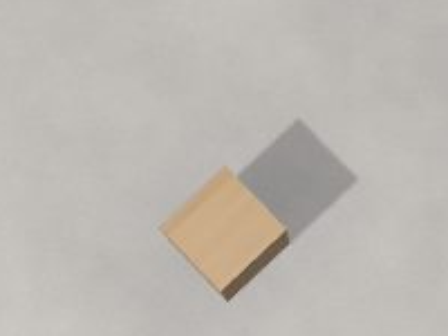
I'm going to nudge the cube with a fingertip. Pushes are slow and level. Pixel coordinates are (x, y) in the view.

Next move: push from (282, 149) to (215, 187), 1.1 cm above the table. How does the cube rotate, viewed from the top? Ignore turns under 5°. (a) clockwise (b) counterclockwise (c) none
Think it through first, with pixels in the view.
In the view, it goes mostly left.
The center of mass is at (226, 235).
The push's line passes above the center of mass.
Pushing left, above the center of mass, turns it counterclockwise.
Answer: b
